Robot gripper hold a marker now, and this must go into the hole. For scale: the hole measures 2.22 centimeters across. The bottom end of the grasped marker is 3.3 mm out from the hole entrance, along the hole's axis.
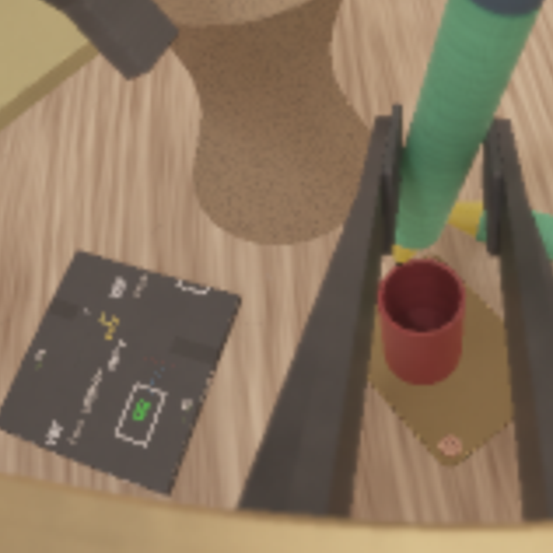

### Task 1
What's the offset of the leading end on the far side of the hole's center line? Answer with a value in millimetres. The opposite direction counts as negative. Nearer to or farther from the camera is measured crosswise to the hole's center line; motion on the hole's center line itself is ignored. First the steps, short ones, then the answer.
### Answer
Leading end at (397, 265), hole at (421, 296)
Gap along the axis ≈ 3.3 mm
Pushed straight in, it lands at (397, 270)
Its miss has a component of 26.4 px away from the camera
Scale that way ≈ 3.1 px/mm
Offset = 26.4 / 3.1 = 8.5 mm
Answer: 8.5
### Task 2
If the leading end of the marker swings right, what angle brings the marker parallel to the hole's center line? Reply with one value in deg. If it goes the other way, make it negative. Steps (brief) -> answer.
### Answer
Leading end at (397, 265)
50 mm back along its center line: (429, 179)
If it were straight, that would be at (390, 159)
The difference has a component of 37.9 px right
At about 4.38 px/mm, that's 37.9 / 4.38 = 8.7 mm
Its rear end leans asin(8.7 / 50) = 10° that way, so its leading end points left
Answer: 10
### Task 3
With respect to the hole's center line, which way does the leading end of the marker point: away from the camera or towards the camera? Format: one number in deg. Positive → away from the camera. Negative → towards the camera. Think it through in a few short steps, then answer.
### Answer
Leading end at (397, 265)
50 mm back along its center line: (429, 179)
If it were straight, that would be at (390, 159)
The difference has a component of 18.5 px towards the camera
At about 3.53 px/mm, that's 18.5 / 3.53 = 5.2 mm
Its rear end leans asin(5.2 / 50) = 6° that way, so its leading end points away from the camera
Answer: 6
